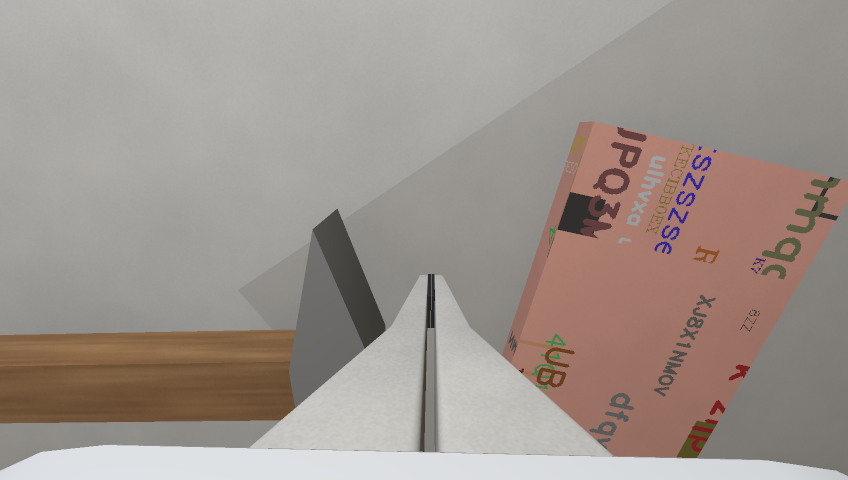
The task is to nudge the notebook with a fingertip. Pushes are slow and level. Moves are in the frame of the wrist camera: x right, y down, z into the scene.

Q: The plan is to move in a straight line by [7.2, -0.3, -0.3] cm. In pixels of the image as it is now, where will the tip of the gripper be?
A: [609, 283]

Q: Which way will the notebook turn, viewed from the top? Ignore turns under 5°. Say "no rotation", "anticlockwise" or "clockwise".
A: clockwise
